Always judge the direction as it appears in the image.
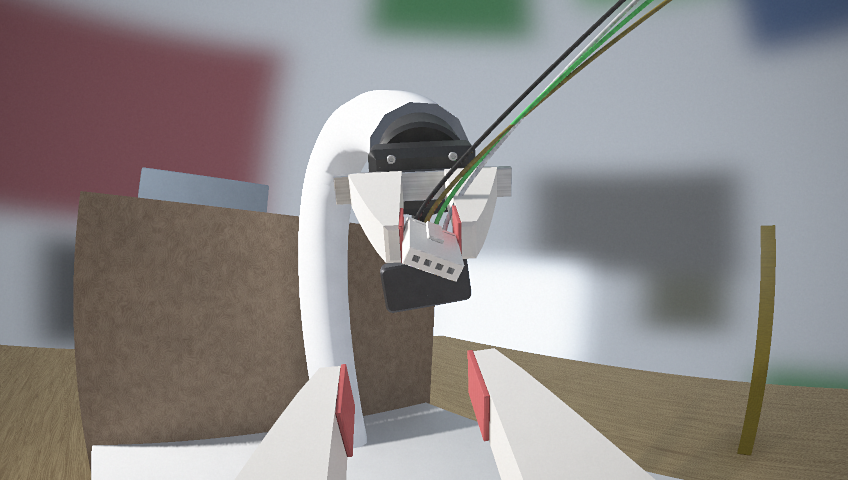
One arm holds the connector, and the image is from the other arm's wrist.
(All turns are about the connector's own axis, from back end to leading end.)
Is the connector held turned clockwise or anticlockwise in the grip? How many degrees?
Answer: 25° clockwise
